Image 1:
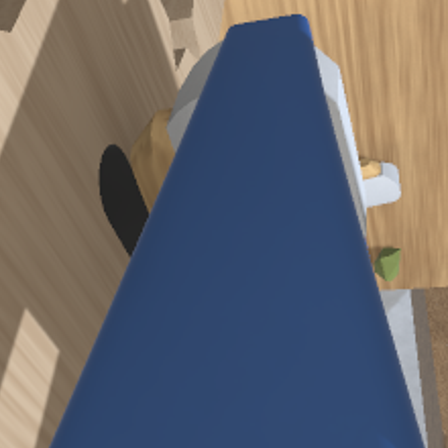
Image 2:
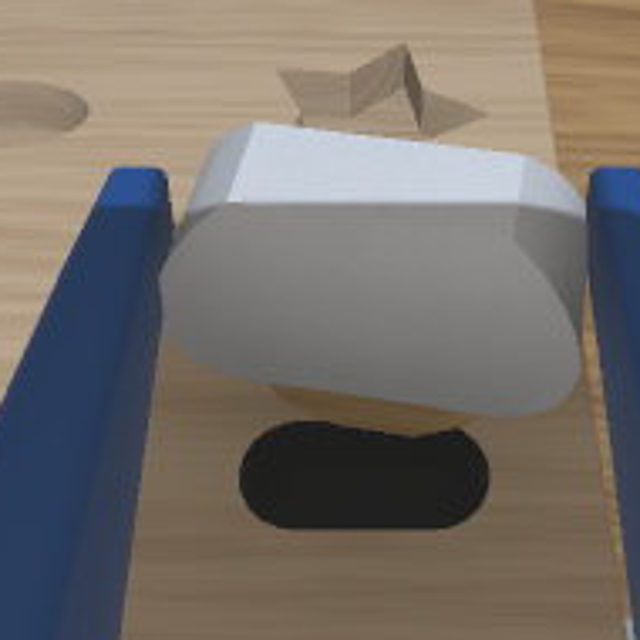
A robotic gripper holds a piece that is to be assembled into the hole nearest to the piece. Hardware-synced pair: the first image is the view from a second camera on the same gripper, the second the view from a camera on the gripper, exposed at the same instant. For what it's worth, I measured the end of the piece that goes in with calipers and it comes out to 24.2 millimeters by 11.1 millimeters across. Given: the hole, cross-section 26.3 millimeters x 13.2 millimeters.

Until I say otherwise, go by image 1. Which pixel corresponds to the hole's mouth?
[132, 214]
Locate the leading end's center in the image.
[145, 179]
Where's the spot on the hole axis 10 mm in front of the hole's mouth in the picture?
[193, 205]
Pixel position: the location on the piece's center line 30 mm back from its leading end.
[321, 155]
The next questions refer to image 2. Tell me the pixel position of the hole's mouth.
[364, 473]
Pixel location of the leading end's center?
[378, 405]
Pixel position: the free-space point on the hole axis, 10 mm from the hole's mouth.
[363, 416]
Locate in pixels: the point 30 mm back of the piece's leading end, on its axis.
[378, 216]
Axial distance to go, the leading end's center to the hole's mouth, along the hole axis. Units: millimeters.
0.2 mm
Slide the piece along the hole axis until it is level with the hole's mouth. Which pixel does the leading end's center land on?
[378, 406]
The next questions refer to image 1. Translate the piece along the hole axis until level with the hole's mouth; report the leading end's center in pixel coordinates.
[144, 179]
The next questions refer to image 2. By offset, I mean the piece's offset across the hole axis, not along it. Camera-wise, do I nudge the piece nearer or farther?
nearer
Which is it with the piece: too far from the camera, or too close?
Too far from the camera, 8.4 mm.
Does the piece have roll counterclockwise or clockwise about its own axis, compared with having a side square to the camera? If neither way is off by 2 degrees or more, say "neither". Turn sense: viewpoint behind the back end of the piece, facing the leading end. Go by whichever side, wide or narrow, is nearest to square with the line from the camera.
Clockwise
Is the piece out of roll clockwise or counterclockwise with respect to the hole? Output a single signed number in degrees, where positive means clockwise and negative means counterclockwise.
+10.0
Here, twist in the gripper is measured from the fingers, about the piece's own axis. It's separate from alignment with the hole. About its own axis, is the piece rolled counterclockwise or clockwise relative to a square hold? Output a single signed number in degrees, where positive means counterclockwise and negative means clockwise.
-10.0
